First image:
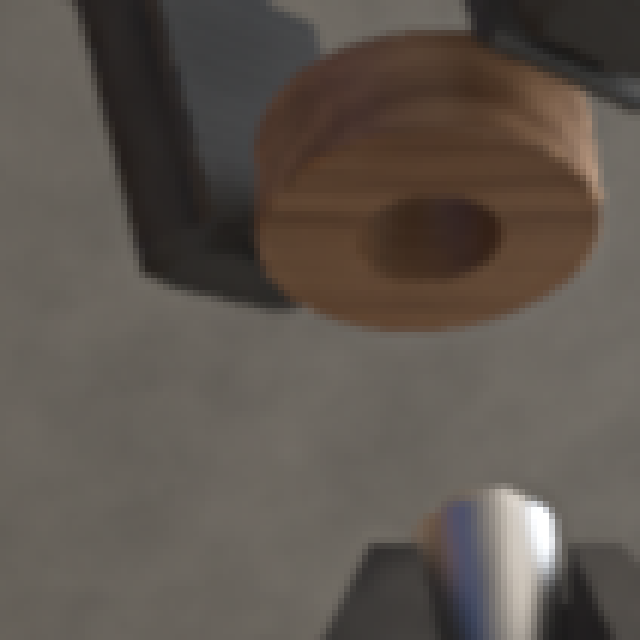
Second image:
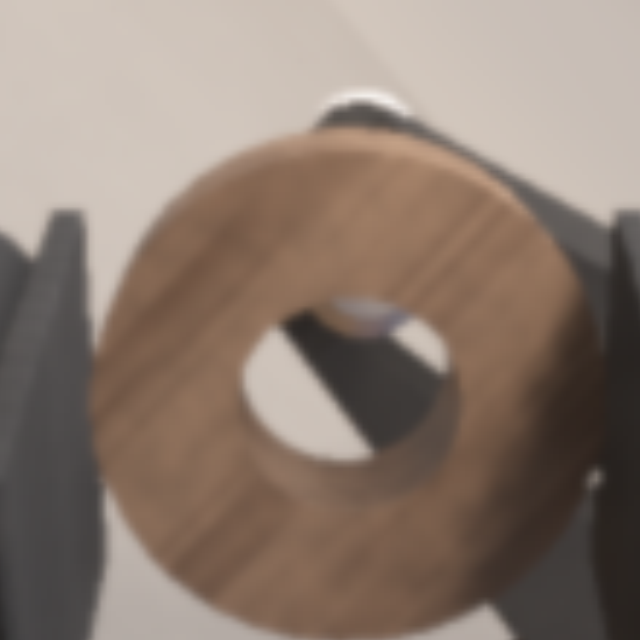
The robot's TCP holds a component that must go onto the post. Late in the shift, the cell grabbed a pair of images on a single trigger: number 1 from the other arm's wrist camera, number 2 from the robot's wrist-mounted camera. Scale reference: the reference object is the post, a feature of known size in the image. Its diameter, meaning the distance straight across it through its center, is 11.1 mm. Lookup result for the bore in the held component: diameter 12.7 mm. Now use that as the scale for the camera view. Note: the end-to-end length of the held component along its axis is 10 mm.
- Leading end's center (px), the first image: (429, 240)
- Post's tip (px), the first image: (478, 510)
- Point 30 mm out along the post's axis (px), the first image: (442, 205)
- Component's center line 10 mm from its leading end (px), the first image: (422, 146)
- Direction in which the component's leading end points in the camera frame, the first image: [0.04, 0.90, -0.43]
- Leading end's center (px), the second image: (343, 362)
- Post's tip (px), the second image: (367, 273)
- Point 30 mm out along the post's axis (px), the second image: (372, 372)
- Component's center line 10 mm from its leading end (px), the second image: (350, 406)
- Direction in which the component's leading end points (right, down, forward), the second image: [-0.04, -0.02, 1.00]
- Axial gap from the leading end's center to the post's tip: 27.3 mm
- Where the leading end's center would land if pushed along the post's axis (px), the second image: (344, 273)
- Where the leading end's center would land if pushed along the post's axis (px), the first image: (461, 518)

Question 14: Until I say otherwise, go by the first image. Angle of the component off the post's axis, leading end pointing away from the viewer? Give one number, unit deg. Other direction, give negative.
1

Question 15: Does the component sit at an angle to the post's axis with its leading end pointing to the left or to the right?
Left

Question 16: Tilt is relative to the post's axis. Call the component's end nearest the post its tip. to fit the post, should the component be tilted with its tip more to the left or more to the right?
right

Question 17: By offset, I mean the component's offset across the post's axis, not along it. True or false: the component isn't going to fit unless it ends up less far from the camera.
True

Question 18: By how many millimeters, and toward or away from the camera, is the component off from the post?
1.0 mm away from the camera.
